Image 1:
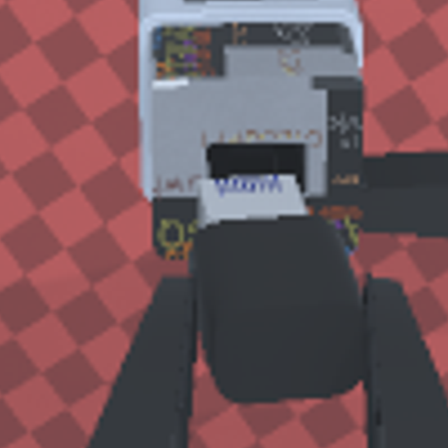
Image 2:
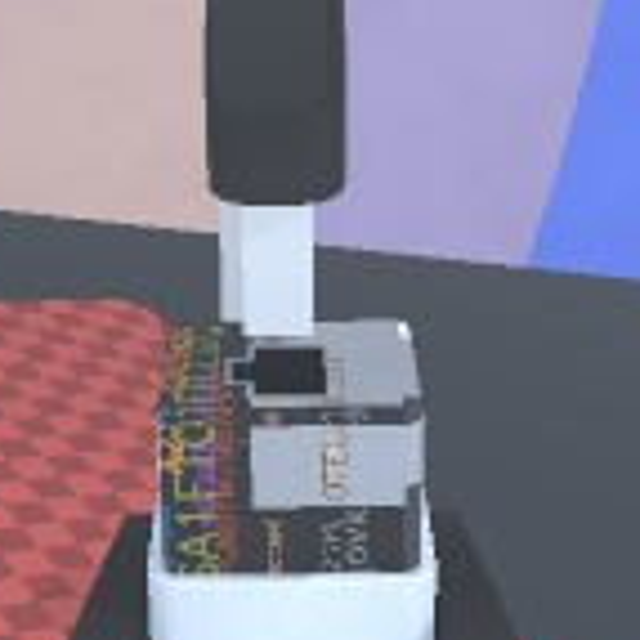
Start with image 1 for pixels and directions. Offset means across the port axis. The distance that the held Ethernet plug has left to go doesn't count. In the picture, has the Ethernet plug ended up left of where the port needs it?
Yes

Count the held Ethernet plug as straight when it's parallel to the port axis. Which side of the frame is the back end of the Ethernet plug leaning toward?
Right

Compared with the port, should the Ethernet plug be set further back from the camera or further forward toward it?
Further forward

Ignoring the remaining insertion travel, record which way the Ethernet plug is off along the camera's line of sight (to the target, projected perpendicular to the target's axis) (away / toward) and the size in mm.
Away, 0.8 mm

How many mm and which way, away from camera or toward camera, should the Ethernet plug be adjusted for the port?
0.8 mm toward the camera.
